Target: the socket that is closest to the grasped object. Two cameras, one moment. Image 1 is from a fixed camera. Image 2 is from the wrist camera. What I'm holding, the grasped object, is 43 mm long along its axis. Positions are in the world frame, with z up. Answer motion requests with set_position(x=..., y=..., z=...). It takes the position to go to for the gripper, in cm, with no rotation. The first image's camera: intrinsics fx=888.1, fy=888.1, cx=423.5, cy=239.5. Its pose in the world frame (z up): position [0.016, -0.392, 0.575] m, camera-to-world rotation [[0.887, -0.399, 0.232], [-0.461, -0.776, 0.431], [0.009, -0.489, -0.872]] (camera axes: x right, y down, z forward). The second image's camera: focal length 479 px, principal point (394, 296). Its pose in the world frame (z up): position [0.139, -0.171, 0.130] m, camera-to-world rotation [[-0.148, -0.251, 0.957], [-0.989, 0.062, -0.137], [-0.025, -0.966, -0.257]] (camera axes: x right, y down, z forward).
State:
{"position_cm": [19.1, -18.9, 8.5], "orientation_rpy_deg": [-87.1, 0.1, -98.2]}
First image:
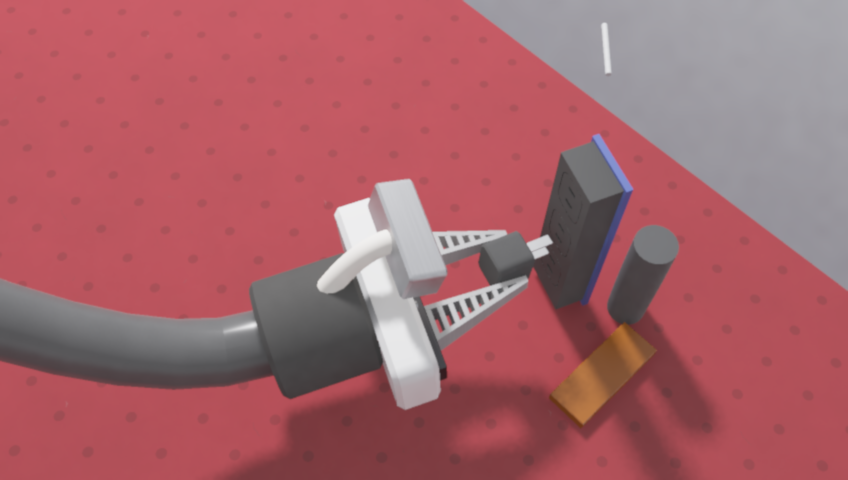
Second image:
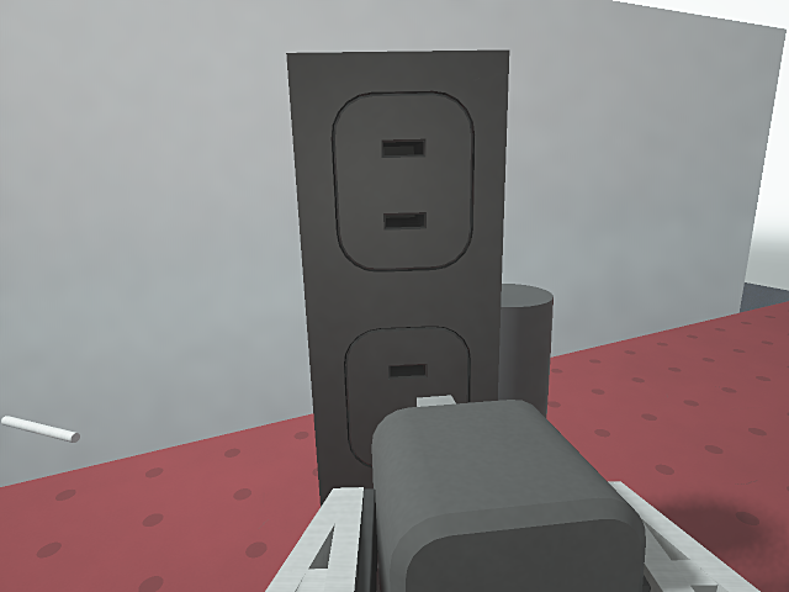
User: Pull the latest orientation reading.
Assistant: [-87.1, 0.1, -98.2]
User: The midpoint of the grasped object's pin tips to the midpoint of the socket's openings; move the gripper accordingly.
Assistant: set_position(x=20.1, y=-18.6, z=8.6)
